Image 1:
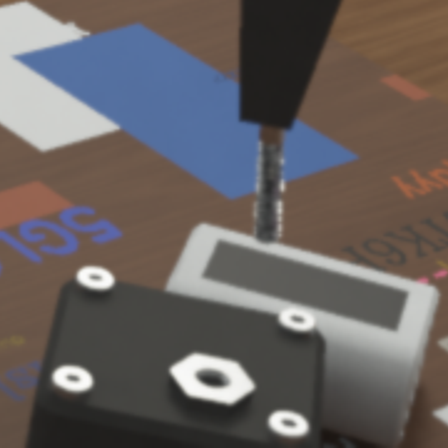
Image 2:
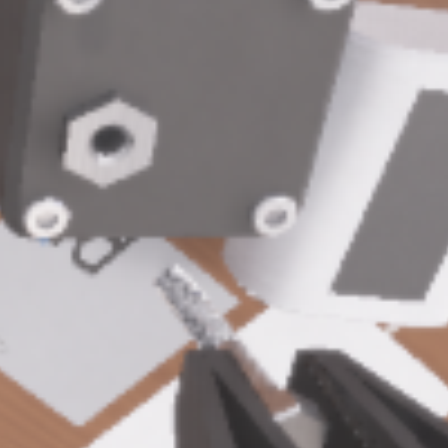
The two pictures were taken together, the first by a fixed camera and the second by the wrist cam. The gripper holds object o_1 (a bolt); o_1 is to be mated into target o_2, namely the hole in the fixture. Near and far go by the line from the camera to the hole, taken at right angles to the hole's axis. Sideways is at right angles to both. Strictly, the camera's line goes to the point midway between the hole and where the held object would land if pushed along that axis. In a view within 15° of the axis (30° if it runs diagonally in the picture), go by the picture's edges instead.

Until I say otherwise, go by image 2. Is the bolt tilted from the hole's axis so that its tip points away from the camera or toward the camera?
away

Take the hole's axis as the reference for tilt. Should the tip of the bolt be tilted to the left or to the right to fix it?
The tip should be tilted to the right.

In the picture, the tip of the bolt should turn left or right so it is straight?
right
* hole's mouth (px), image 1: [212, 378]
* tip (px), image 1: [266, 238]
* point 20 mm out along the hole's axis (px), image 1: [235, 269]
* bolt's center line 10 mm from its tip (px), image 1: [269, 181]
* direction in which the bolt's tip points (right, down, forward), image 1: [-0.01, 0.93, 0.36]
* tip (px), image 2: [171, 281]
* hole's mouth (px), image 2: [110, 144]
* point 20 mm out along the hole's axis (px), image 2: [159, 224]
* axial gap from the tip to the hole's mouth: 26.5 mm
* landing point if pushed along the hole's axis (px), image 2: [104, 168]
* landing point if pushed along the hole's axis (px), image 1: [235, 383]
